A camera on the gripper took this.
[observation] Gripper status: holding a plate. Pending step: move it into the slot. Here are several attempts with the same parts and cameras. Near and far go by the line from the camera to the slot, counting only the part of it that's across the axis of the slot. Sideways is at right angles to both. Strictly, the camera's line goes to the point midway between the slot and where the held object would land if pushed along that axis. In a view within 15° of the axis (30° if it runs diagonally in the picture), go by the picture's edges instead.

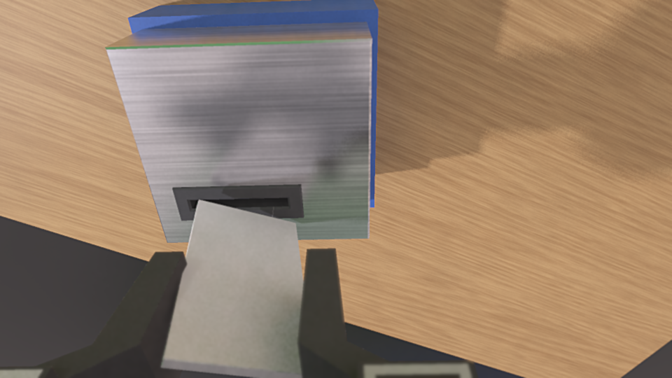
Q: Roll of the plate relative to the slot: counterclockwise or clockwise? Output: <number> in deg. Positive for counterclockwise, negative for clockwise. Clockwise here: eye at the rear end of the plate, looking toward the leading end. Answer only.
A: -25
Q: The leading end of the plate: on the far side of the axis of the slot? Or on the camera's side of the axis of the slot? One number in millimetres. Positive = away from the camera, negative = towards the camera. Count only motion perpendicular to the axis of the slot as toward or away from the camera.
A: 0
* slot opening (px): (239, 204)
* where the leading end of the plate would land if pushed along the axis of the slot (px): (250, 208)
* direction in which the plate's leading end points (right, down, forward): [-0.16, -0.52, 0.84]

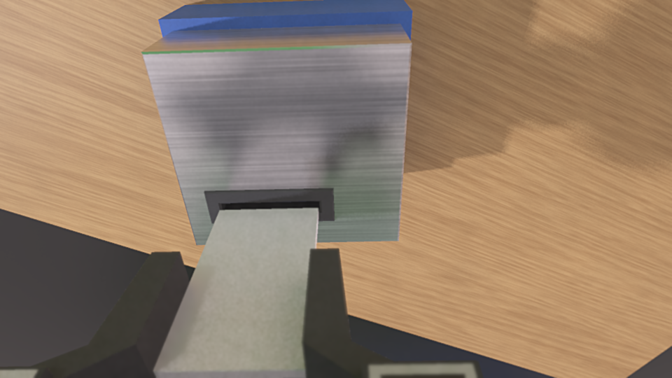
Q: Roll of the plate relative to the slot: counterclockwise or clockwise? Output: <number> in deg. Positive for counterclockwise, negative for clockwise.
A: 0
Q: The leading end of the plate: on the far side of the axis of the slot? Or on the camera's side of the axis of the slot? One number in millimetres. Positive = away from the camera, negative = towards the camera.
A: 0
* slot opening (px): (270, 207)
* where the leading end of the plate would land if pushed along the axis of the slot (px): (270, 207)
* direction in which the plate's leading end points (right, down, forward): [0.01, -0.55, 0.84]

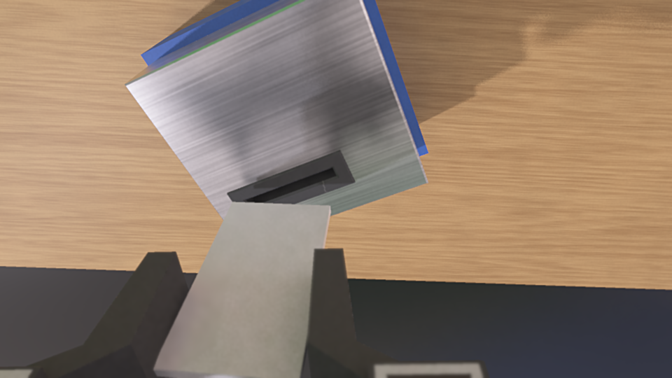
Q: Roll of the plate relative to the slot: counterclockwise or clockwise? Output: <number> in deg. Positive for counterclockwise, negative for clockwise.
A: -21
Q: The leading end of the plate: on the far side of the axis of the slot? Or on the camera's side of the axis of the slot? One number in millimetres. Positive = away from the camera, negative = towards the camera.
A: 2
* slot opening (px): (290, 189)
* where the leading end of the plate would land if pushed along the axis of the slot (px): (284, 192)
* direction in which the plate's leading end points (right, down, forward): [0.10, -0.60, 0.79]

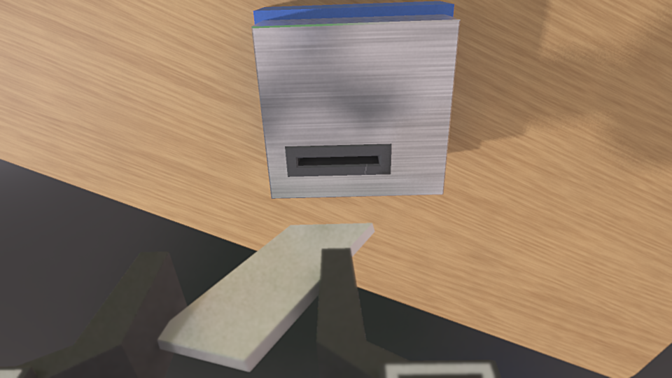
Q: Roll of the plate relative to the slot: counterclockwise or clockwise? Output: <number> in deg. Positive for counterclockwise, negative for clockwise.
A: 17
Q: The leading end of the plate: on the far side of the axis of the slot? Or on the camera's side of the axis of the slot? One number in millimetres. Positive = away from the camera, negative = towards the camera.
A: 6
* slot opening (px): (338, 161)
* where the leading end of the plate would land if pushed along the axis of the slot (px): (332, 175)
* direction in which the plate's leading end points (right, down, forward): [0.50, -0.39, 0.77]

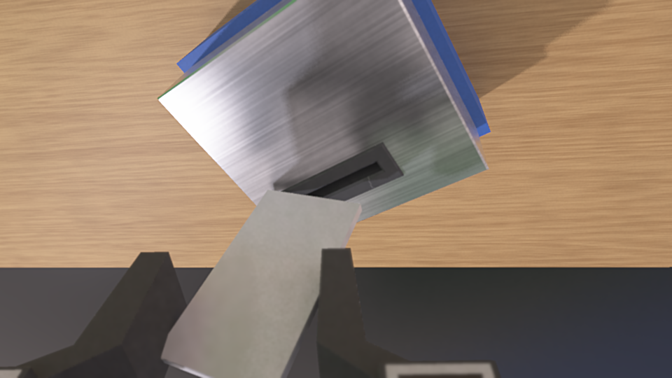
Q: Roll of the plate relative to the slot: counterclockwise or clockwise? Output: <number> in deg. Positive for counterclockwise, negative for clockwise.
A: -25
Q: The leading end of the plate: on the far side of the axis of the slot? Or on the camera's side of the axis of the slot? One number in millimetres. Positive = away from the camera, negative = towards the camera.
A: 2
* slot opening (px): (334, 187)
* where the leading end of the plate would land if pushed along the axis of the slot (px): (315, 190)
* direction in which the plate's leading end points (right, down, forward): [0.36, -0.68, 0.64]

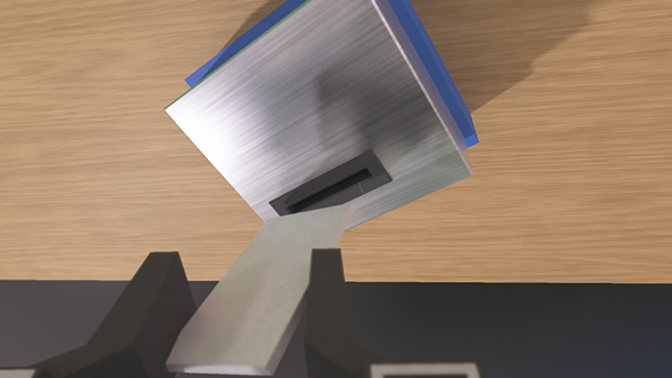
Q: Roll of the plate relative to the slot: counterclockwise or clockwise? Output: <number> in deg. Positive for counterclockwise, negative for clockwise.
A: -10
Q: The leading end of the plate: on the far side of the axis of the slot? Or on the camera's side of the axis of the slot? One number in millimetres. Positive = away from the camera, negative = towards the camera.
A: 4
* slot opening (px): (327, 193)
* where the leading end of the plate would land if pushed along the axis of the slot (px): (313, 200)
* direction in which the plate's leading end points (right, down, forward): [0.32, -0.52, 0.79]

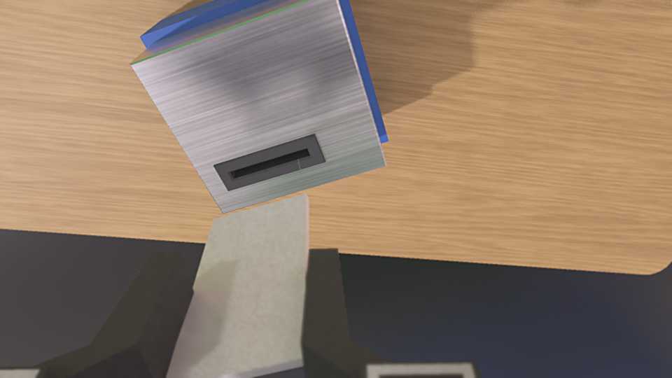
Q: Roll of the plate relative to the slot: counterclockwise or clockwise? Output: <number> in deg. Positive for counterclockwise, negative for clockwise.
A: -1
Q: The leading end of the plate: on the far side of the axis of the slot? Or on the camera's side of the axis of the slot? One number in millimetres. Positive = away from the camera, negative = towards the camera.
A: -2
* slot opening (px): (269, 164)
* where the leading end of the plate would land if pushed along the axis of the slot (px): (269, 158)
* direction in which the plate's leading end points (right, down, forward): [-0.05, -0.58, 0.81]

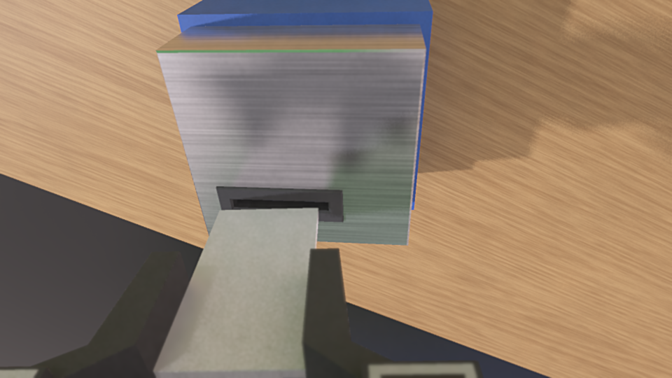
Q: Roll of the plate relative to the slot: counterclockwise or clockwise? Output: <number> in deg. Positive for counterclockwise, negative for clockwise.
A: 0
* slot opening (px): (280, 206)
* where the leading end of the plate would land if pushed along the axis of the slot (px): (272, 204)
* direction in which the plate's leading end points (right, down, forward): [0.01, -0.55, 0.84]
